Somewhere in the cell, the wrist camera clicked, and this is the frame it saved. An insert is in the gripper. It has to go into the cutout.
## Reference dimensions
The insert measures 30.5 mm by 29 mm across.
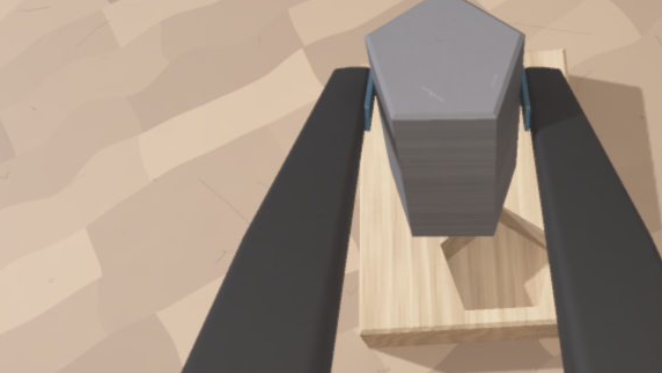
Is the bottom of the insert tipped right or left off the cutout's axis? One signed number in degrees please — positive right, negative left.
-3.4
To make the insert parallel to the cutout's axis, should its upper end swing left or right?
left
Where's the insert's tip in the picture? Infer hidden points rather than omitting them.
[453, 186]
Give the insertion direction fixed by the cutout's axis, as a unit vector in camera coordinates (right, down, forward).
[0.09, 0.47, 0.88]
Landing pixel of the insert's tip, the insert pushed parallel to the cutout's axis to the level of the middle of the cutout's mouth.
[472, 273]
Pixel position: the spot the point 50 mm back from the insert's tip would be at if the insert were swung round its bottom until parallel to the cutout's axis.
[432, 92]
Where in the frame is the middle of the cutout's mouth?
[498, 259]
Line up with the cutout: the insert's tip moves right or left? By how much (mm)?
right, 8.7 mm
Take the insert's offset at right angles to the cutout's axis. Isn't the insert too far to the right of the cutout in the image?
No
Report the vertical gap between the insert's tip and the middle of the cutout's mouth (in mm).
73.4 mm
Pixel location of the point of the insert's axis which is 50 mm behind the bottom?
[445, 80]
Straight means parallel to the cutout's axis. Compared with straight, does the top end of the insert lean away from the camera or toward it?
away
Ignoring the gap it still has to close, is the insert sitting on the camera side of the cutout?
Yes
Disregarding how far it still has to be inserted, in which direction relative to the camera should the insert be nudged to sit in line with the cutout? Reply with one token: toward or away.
away
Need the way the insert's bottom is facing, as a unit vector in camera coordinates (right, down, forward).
[0.03, 0.51, 0.86]
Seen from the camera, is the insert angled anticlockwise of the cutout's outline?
No
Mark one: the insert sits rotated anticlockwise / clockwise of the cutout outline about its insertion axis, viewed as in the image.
clockwise
